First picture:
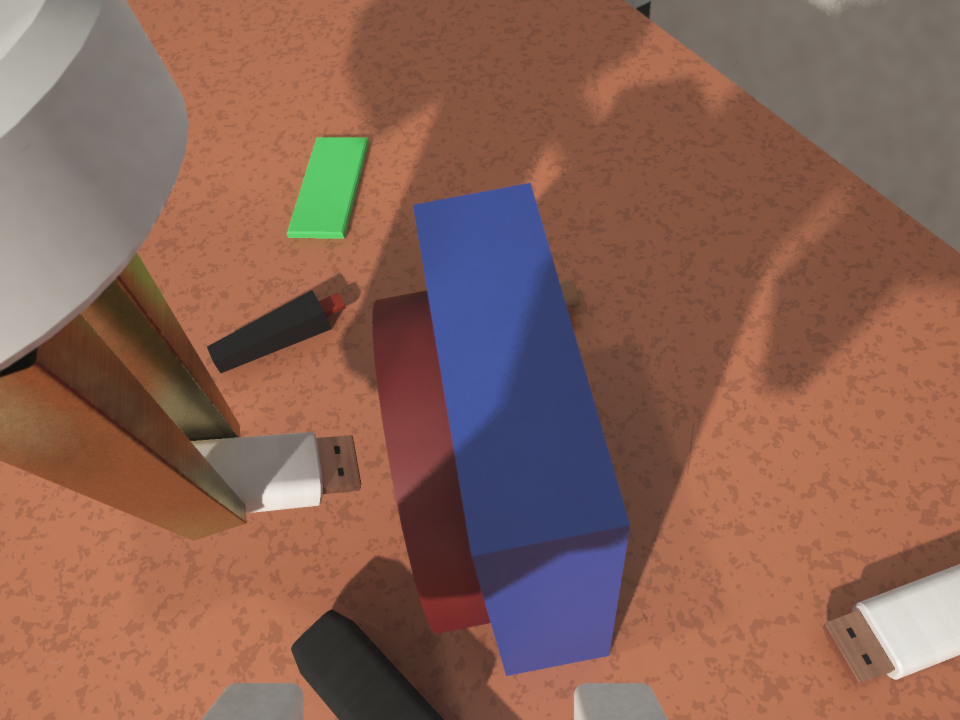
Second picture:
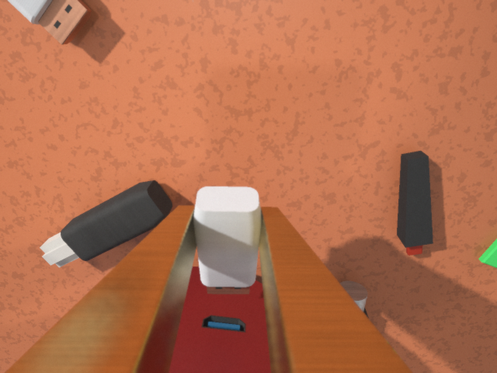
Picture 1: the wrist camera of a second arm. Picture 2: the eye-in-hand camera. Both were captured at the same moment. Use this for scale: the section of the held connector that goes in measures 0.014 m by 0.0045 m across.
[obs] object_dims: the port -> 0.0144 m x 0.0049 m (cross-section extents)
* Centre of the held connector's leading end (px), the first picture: (356, 464)
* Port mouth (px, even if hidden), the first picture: (410, 448)
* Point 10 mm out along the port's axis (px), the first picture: (369, 456)
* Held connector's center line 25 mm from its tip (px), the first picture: (247, 474)
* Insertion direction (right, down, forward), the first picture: [0.98, -0.19, 0.02]
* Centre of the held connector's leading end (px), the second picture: (228, 288)
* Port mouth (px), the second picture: (224, 323)
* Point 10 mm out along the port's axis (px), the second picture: (226, 302)
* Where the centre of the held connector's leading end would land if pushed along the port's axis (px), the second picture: (225, 317)
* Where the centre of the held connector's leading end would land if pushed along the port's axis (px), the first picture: (412, 453)
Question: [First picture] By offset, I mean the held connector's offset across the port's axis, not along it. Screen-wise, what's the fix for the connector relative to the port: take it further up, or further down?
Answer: Take it further up on the screen.
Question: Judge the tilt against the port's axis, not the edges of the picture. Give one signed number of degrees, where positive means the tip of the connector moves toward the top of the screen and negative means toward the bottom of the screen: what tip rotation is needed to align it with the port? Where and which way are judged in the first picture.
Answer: 6
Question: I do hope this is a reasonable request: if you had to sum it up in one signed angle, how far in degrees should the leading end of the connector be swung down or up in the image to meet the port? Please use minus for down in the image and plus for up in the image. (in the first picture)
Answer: +6°
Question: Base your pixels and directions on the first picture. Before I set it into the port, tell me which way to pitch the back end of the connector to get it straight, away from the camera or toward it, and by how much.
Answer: Away from the camera by 18°
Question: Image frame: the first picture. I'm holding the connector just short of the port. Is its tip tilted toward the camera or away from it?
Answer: Away from the camera.
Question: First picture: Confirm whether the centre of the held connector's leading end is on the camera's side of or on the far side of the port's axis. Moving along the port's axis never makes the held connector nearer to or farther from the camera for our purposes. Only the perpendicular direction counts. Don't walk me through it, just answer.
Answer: Far side
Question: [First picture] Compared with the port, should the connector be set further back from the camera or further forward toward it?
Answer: Further forward
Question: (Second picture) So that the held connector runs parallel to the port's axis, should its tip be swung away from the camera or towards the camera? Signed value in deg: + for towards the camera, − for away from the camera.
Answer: 19
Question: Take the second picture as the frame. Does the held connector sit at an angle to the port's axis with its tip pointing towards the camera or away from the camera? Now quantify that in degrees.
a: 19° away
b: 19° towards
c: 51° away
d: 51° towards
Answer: a
